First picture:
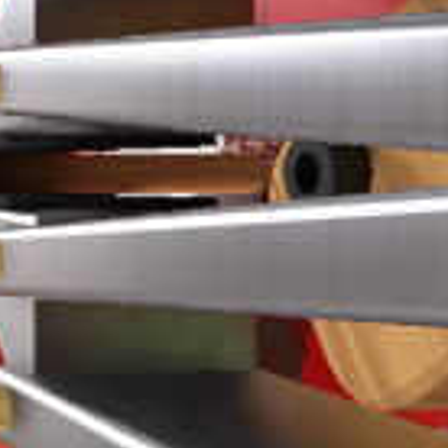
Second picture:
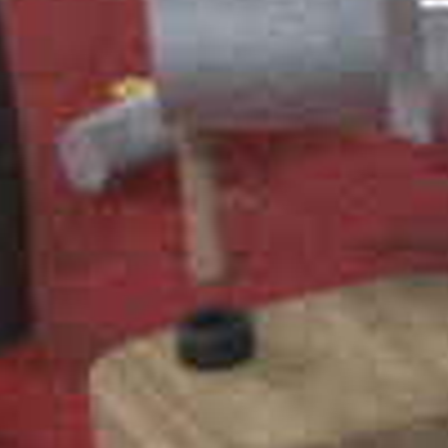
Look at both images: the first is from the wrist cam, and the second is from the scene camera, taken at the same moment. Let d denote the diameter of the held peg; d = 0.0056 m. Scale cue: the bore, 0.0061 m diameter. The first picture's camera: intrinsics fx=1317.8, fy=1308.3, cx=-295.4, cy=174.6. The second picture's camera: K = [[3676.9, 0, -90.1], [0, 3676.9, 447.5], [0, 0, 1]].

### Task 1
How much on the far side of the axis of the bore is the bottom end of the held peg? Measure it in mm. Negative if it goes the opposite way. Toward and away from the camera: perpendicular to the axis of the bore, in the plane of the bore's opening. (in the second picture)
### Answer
0
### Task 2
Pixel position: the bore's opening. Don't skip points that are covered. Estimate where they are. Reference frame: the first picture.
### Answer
(306, 172)
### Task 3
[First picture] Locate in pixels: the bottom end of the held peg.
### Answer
(267, 173)
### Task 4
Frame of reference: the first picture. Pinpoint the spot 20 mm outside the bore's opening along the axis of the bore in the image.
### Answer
(175, 172)
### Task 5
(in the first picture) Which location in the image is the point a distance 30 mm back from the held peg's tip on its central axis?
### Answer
(66, 172)
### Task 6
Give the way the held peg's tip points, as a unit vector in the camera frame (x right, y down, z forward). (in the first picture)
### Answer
[0.98, 0.00, 0.17]
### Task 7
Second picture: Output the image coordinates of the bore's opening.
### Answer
(213, 321)
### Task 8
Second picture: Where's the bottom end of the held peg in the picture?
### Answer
(211, 284)
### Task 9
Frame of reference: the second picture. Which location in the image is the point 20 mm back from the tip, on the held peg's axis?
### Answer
(200, 164)
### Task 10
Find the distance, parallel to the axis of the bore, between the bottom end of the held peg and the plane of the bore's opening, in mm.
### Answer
6 mm
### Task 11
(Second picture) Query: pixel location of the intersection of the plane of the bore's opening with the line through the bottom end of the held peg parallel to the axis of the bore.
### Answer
(214, 321)
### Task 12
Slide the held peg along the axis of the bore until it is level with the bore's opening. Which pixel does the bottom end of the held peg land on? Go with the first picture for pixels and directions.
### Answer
(307, 173)
